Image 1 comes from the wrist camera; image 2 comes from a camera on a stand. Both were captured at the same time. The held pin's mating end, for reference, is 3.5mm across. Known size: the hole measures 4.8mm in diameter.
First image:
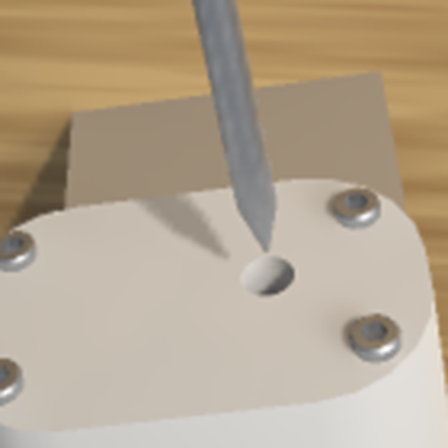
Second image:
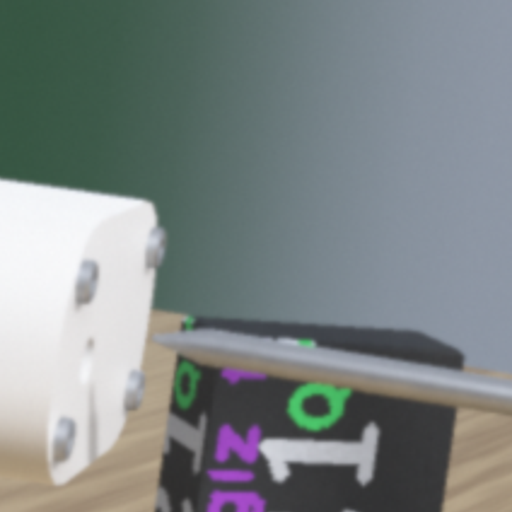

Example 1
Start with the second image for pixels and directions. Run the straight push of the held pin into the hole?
No. Move the held pin 3.1 mm down in the image and 1.1 mm farther from the camera. Then push it straight in.
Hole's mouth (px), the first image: (268, 275)
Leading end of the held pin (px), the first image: (266, 250)
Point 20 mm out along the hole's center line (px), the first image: (233, 103)
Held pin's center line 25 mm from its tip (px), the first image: (217, 14)
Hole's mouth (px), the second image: (87, 360)
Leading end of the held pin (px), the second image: (152, 337)
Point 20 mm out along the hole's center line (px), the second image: (283, 388)
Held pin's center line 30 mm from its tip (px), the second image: (446, 387)
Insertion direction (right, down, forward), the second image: [-0.99, -0.14, 0.01]
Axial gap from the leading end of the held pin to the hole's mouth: 6.3 mm
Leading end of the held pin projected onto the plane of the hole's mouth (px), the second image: (90, 328)
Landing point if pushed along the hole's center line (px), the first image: (277, 302)
